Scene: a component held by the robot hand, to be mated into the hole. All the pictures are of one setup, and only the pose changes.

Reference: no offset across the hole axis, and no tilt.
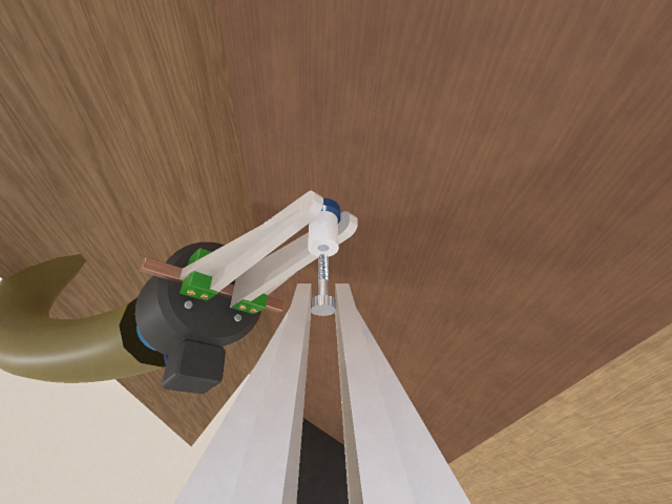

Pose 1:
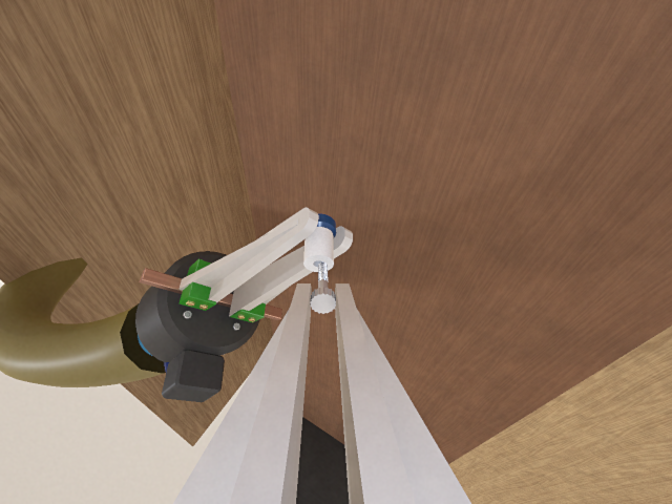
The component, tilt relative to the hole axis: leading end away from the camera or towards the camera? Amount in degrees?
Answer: 22° away
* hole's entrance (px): [318, 263]

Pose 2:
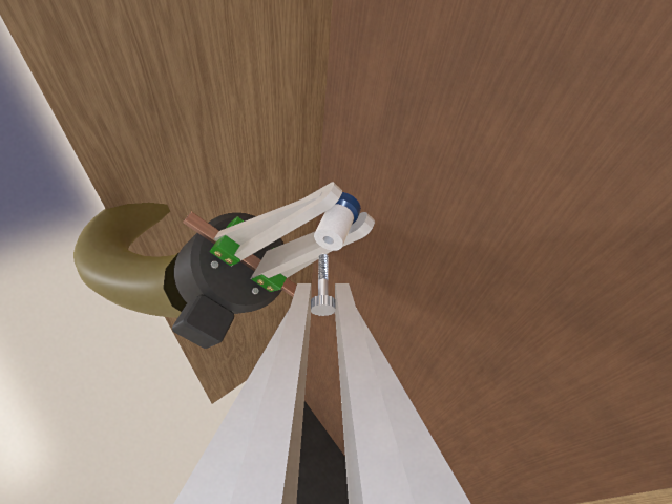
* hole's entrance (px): [328, 240]

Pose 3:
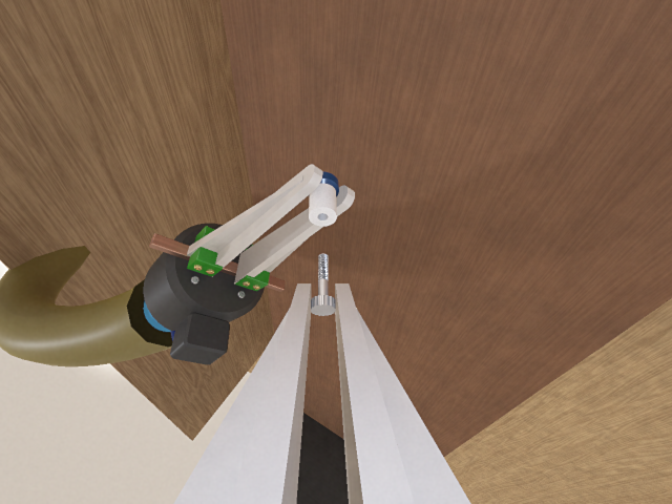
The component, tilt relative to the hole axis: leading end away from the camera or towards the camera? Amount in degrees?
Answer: 0°
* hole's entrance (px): [322, 217]

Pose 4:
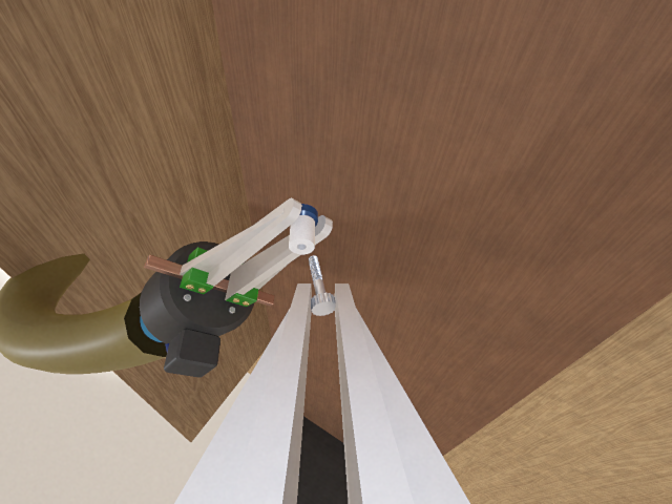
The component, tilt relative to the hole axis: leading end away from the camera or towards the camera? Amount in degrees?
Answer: 6° away
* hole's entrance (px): [301, 246]

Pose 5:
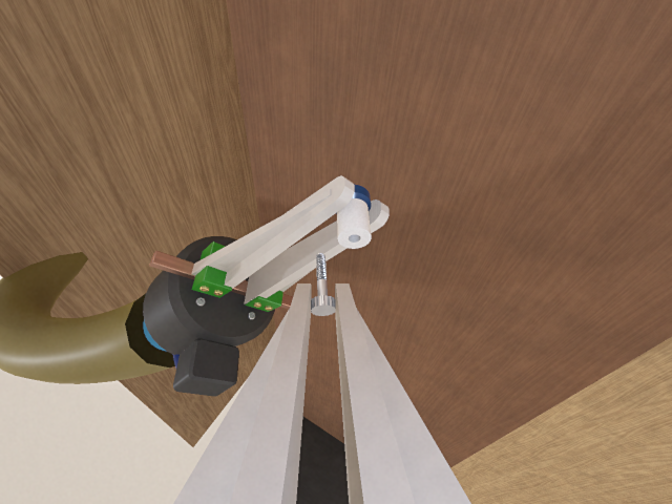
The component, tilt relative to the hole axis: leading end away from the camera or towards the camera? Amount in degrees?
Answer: 1° towards
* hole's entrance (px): [354, 238]
